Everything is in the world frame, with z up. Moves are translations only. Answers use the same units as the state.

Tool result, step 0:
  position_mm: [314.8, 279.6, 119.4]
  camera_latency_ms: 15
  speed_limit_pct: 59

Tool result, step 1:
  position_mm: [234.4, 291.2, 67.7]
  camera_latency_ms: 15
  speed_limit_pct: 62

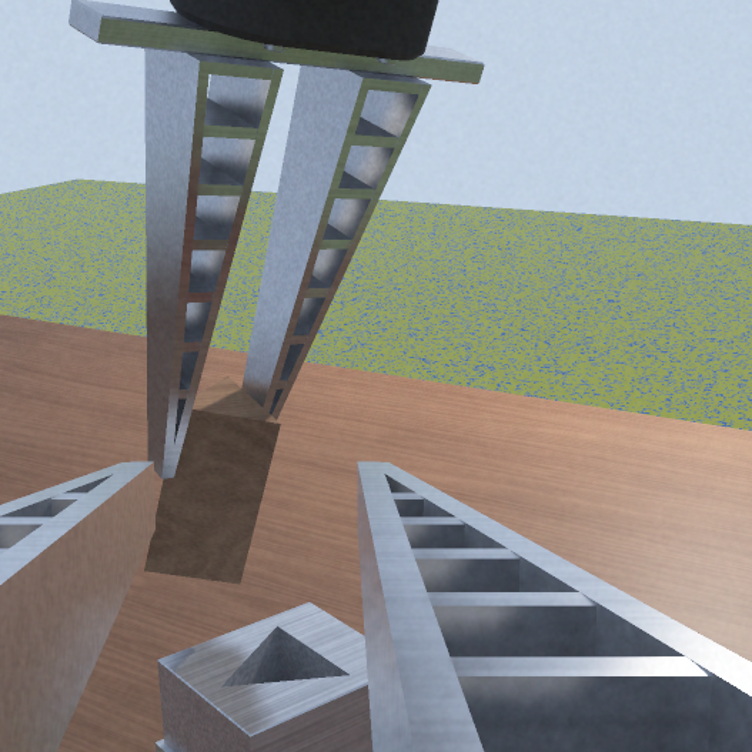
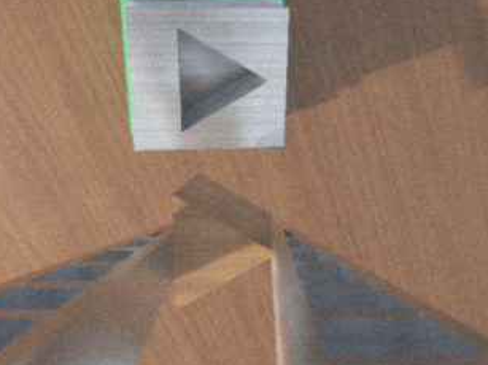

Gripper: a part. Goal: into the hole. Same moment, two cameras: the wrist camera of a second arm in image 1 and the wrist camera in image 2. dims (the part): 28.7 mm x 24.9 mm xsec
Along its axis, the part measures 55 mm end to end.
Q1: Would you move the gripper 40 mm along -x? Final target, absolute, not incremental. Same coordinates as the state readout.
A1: [194.4, 291.2, 67.7]

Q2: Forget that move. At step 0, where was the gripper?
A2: [314.8, 279.6, 119.4]
